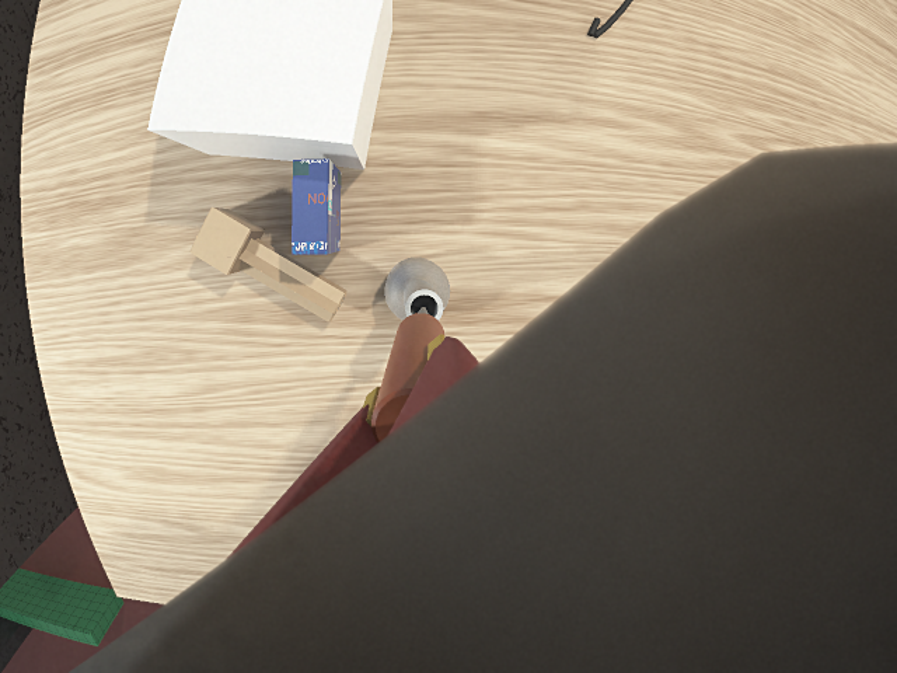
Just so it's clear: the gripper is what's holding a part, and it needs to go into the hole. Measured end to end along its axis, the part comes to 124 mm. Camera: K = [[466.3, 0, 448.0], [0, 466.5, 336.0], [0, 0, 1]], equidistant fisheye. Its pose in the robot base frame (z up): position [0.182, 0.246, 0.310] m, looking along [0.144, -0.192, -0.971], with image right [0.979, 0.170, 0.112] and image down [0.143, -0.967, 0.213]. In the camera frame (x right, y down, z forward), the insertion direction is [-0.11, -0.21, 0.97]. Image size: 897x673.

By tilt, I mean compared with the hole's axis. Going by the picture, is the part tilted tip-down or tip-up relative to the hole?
tip-up
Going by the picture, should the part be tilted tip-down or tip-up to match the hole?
tip-down
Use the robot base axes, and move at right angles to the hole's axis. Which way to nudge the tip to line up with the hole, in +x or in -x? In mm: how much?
+x, 0.6 mm
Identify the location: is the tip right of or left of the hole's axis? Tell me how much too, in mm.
Left, 0.6 mm
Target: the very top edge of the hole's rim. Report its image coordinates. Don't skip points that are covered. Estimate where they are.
[424, 294]
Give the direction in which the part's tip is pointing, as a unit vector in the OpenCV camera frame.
[-0.03, -0.26, 0.96]
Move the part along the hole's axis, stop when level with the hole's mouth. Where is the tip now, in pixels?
[423, 308]
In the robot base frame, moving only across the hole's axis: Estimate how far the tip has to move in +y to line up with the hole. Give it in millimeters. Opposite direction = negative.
-0.1
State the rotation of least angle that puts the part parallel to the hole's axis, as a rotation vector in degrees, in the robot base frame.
[-4, 4, 0]
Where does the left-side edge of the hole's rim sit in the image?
[410, 308]
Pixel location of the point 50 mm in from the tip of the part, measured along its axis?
[420, 337]
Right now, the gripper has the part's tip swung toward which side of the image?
Right
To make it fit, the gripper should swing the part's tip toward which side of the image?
Left
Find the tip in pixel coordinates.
[423, 309]
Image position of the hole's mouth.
[424, 308]
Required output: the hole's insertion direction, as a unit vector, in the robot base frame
[0.00, 0.00, -1.00]
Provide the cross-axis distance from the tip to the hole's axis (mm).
0.6 mm
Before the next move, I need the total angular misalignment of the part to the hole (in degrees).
6°
